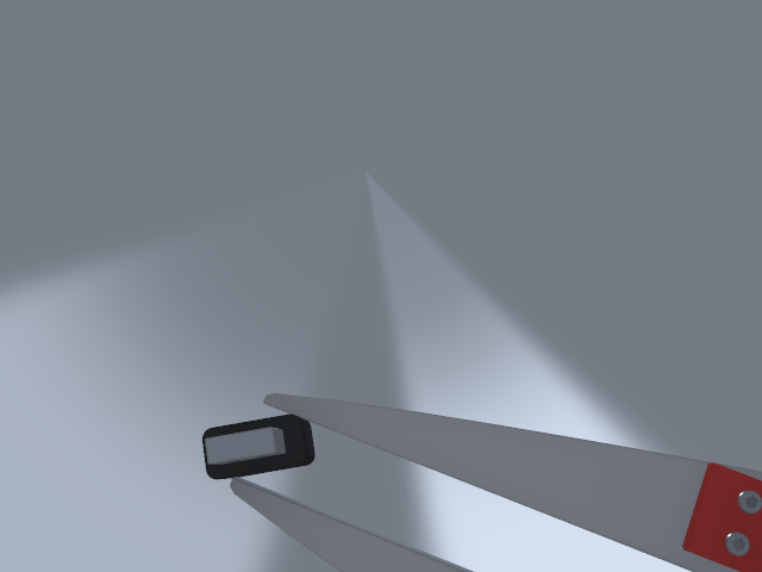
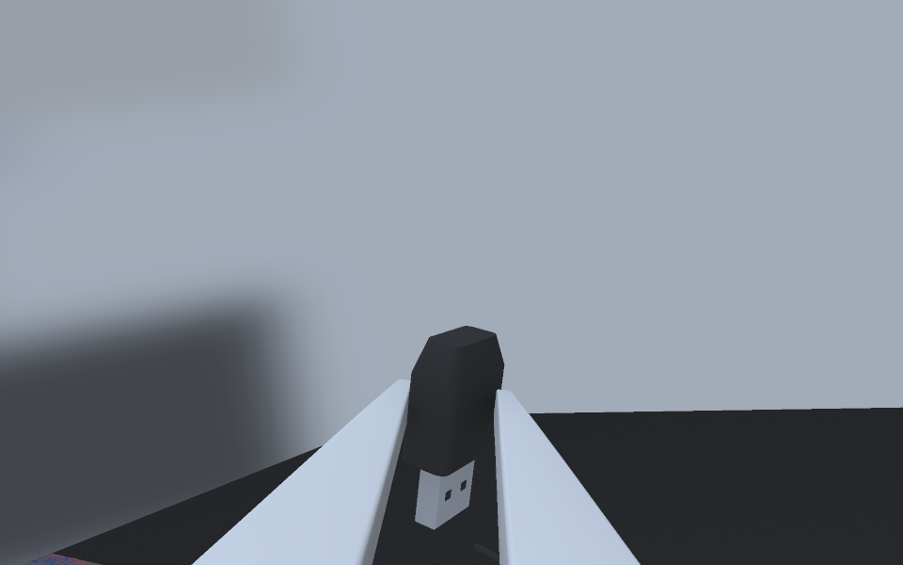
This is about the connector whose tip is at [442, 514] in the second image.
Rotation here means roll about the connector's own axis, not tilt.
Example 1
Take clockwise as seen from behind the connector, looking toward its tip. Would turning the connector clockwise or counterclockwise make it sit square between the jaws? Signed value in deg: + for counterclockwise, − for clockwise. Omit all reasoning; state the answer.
+31
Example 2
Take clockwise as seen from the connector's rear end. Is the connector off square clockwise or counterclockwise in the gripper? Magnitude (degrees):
31° clockwise
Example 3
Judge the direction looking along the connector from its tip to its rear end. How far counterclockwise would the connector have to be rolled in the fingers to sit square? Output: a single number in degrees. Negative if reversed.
-31
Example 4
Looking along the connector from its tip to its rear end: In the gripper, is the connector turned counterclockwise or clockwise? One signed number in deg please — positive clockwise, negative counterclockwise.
-31
